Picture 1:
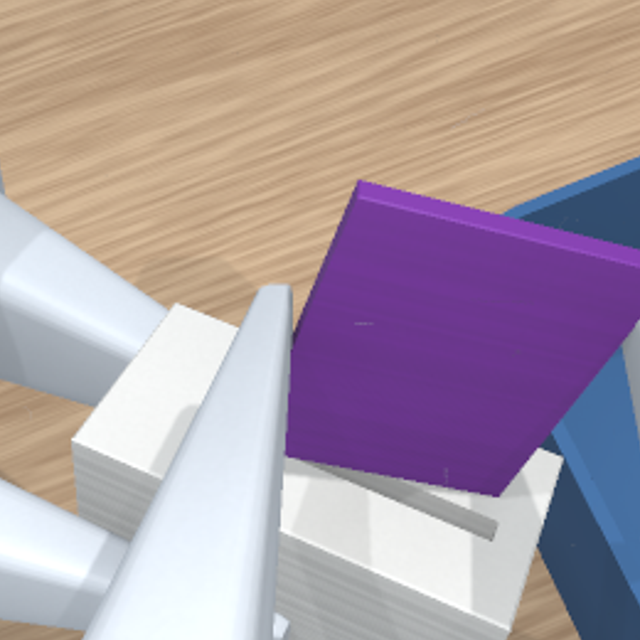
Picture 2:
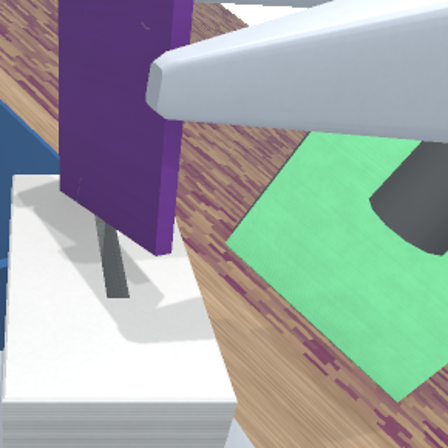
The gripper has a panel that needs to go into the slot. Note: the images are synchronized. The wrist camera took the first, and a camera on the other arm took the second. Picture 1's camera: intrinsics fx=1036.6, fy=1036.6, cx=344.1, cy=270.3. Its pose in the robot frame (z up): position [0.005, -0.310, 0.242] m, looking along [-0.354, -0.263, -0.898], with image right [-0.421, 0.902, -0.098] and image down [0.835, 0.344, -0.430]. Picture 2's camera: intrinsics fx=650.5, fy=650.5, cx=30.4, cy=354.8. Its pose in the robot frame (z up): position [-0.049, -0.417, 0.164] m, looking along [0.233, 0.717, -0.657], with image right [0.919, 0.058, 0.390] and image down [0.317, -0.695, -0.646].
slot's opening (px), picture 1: (371, 480)
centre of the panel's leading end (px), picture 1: (376, 466)
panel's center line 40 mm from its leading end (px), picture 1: (508, 249)
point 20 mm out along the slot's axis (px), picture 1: (398, 378)
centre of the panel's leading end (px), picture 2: (108, 218)
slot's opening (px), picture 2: (107, 235)
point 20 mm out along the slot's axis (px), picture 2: (119, 103)
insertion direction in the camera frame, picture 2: [0.00, 0.76, 0.65]
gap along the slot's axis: 2.9 mm
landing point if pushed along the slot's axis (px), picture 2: (106, 235)
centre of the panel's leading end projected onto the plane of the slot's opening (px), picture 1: (372, 479)
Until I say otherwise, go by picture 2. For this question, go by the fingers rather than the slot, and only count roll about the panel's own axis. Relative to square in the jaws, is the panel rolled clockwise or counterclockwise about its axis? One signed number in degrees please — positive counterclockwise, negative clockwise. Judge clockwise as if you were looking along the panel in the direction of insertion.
-1
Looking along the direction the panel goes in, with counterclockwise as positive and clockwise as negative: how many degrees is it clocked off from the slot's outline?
21°
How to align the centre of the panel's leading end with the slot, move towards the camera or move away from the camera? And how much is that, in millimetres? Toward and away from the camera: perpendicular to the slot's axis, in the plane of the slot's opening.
towards, 0.1 mm
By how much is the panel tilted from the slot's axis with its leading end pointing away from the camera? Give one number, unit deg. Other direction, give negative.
-9
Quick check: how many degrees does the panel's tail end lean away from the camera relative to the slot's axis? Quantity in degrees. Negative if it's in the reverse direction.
9
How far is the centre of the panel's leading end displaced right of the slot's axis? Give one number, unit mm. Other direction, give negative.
-0.1
